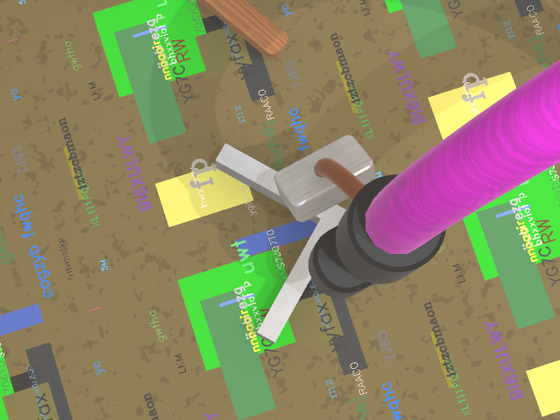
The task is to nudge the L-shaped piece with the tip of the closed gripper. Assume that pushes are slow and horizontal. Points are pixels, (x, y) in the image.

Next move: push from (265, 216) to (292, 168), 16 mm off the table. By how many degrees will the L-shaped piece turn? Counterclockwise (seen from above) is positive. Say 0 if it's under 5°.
-17
